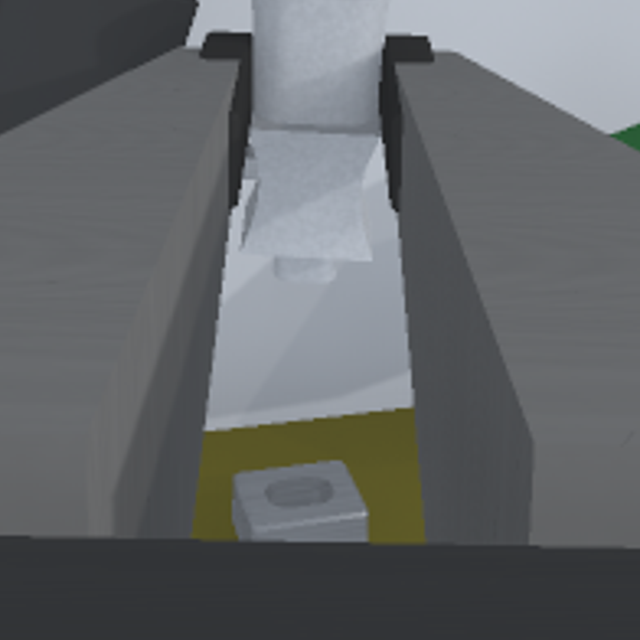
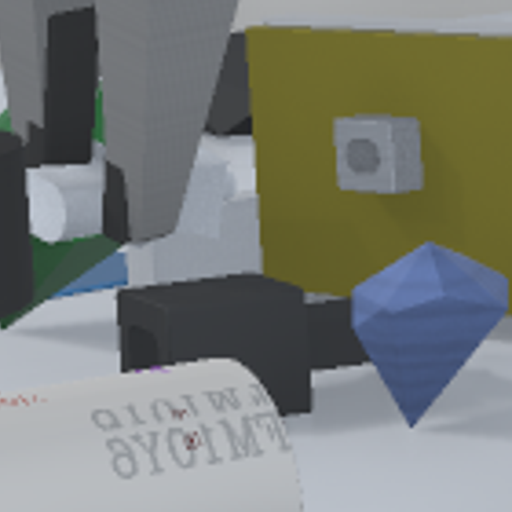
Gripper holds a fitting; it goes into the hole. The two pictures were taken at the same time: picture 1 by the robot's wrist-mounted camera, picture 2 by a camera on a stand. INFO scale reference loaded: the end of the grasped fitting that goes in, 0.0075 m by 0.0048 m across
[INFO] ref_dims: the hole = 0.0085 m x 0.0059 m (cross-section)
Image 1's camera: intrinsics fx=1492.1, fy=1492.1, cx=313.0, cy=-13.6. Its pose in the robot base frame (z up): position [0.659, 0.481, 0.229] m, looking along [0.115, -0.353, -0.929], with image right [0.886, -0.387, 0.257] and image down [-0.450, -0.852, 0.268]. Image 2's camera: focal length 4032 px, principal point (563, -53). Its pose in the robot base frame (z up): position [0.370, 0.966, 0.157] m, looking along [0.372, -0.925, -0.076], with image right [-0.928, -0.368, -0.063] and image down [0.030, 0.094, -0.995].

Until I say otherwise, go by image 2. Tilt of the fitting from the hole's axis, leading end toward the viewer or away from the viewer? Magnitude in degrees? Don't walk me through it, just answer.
Toward, 1°

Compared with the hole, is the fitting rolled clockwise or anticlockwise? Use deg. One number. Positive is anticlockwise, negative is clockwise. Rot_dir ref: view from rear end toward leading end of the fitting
-15

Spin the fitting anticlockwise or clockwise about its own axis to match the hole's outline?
Anticlockwise
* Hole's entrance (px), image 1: (299, 491)
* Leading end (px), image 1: (304, 273)
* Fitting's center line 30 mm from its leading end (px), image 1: (318, 34)
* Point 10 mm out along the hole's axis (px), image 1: (301, 420)
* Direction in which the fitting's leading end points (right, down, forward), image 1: [-0.06, 0.95, 0.30]
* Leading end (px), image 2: (222, 181)
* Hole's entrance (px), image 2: (362, 156)
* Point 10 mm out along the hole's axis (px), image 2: (316, 164)
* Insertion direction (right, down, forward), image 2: [0.73, -0.10, 0.68]
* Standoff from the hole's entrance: 0.030 m
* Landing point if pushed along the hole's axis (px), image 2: (363, 157)
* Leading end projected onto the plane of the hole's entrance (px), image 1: (297, 491)
